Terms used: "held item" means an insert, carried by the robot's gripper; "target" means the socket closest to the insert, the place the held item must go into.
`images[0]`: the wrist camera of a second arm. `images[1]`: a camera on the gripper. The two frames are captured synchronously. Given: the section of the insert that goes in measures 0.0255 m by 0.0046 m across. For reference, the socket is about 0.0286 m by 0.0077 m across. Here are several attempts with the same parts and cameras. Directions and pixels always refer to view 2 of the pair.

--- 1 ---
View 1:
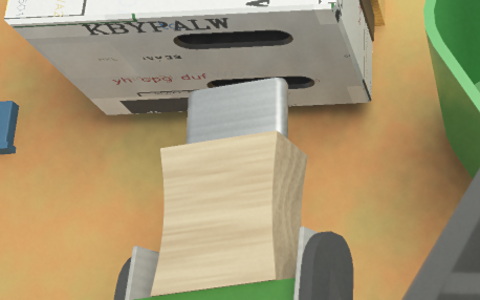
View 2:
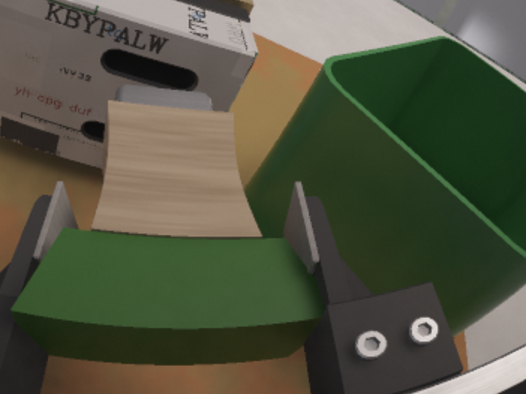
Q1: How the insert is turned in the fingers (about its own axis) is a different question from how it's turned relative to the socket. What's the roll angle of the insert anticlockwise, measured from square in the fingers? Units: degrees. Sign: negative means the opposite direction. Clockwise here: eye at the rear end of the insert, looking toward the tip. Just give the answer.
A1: -11.6

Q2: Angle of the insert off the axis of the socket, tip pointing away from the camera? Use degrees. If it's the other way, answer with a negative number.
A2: -0.7

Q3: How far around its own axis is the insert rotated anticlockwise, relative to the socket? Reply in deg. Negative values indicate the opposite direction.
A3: 9.3

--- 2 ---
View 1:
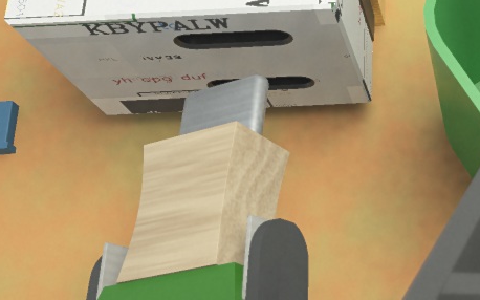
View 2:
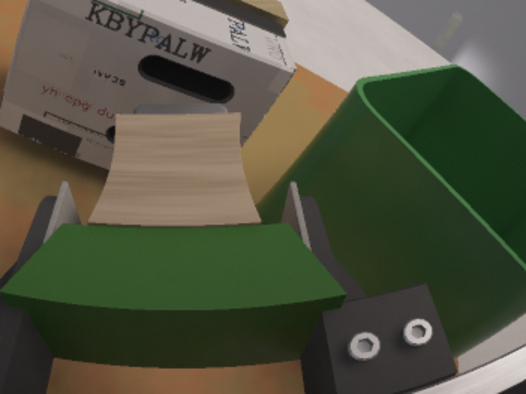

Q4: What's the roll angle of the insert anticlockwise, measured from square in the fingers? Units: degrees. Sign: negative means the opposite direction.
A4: 0.0

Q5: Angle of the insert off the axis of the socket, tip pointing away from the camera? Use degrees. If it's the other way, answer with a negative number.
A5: 6.1

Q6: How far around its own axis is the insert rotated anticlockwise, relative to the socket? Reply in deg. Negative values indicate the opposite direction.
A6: 25.6
